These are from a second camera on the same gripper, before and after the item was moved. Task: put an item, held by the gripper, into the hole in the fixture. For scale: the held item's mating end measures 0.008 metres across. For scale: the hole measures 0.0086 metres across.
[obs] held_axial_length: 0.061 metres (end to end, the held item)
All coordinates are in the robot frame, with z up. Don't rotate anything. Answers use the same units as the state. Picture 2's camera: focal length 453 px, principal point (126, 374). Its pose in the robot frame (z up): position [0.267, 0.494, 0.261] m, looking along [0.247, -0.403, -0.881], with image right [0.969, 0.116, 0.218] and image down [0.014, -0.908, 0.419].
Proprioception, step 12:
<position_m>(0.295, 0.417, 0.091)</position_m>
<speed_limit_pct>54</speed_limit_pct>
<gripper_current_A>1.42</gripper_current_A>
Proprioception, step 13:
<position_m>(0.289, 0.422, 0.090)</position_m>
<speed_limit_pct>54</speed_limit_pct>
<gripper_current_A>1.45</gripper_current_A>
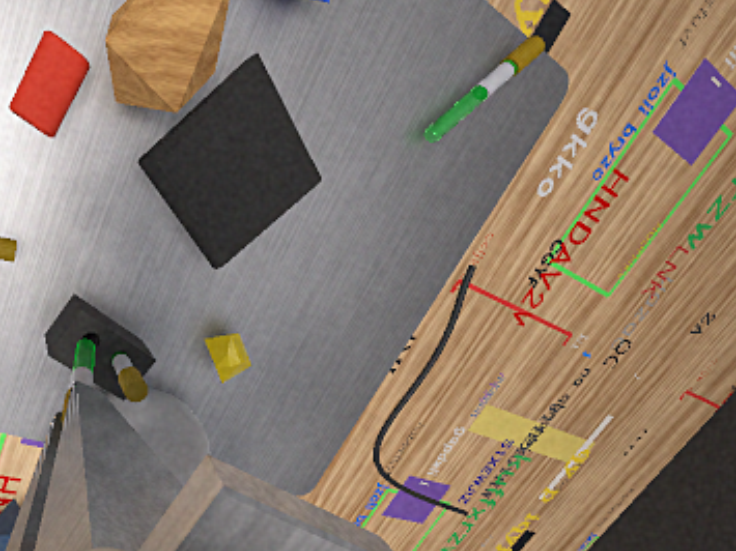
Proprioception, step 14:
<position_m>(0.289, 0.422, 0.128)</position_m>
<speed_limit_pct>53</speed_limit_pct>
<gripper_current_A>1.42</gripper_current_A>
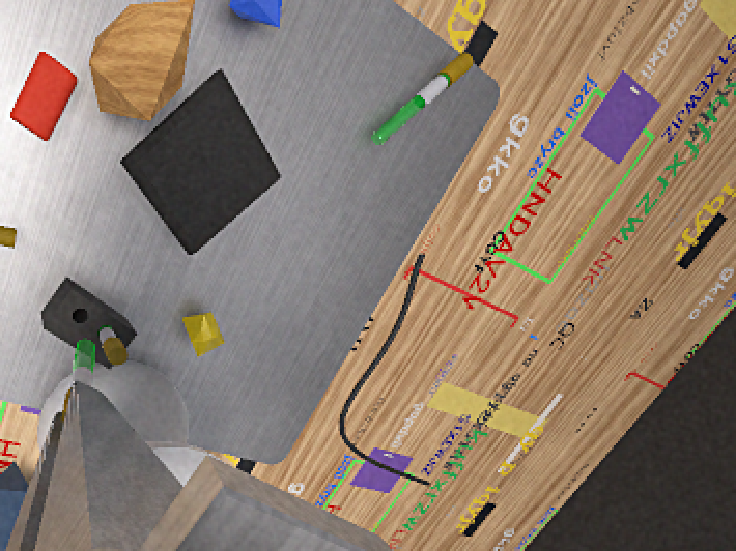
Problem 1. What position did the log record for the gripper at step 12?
(0.295, 0.417, 0.091)
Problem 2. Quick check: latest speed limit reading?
53%
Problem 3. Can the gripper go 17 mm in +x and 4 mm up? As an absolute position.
(0.306, 0.422, 0.132)
